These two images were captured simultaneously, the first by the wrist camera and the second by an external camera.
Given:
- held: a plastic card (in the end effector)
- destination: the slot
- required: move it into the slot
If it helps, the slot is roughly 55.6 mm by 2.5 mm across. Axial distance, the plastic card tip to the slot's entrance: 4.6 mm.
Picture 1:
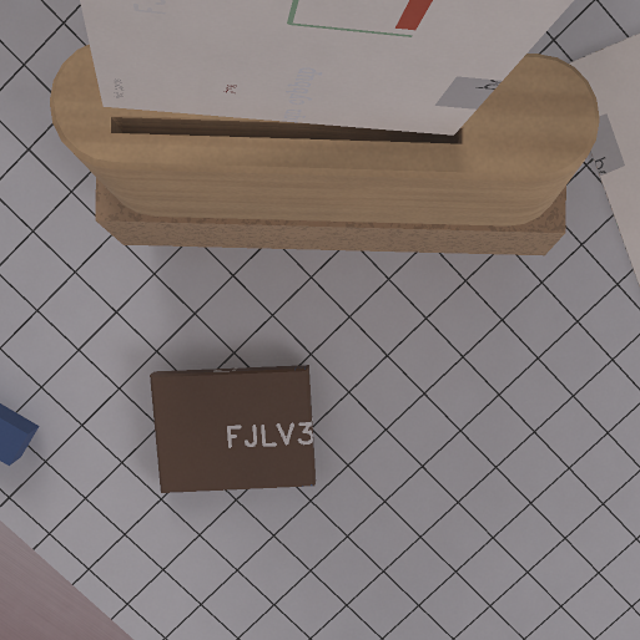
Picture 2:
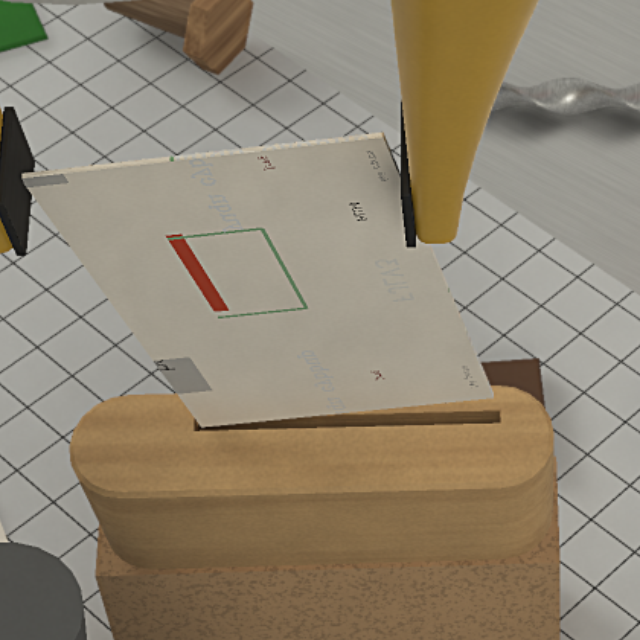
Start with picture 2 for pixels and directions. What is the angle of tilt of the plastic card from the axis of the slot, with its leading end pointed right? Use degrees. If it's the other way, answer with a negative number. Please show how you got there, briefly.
Leading end at [346, 411]
50 mm back along its center line: [269, 276]
If it were straight, that would be at [321, 274]
The difference has a component of 51.4 px left
At about 6.33 px/mm, that's 51.4 / 6.33 = 8.1 mm
Its back end leans asin(8.1 / 50) = 9° that way, so its leading end points right
Answer: 9

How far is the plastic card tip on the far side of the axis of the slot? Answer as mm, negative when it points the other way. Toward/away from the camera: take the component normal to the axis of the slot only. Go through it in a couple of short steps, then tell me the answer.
Picture 2: leading end at [346, 411], slot at [347, 420]
Picture 1: leading end at [284, 119], slot at [288, 130]
Let g be the gap along the axis, d the offset away from picture 2's camera, and s the offset to the right in picture 2
s ≈ 0.1 mm
In picture 2 it looks 1.7 mm out along the axis: 0.44 g + 0.9 d = 1.7
In picture 1 it looks 1.7 mm out along the axis: 0.29 g - 0.95 d + 0.06 s = 1.7
Solving: g = 4.6 mm, d = -0.4 mm
Answer: -0.4

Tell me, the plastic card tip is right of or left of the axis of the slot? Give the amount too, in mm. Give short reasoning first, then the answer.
Leading end at [346, 411], slot at [347, 420]
Gap along the axis ≈ 4.6 mm
Pushed straight in, it lands at [348, 422]
Its miss has a component of 0.8 px right
Scale that way ≈ 5.52 px/mm
Offset = 0.8 / 5.52 = 0.1 mm
Answer: 0.1 mm right

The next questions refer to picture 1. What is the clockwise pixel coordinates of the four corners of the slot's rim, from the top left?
[110, 116], [462, 127], [462, 143], [110, 132]

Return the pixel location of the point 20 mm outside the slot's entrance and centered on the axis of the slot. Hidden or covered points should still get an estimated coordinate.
[278, 87]

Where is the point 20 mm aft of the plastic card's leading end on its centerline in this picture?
[298, 76]

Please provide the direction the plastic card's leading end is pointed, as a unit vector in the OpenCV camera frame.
[-0.22, 0.00, 0.98]

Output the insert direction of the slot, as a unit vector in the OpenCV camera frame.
[-0.06, 0.01, 1.00]

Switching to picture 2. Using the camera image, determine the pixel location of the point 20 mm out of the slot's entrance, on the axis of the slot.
[338, 370]

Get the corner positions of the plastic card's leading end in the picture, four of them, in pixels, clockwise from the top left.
[209, 422], [486, 394], [486, 399], [209, 427]

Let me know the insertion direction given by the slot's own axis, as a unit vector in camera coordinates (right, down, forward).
[-0.03, 0.45, 0.89]

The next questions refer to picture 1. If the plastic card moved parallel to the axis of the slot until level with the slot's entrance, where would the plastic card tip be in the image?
[286, 127]

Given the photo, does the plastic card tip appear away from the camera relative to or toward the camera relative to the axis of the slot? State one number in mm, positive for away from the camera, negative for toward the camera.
0.4
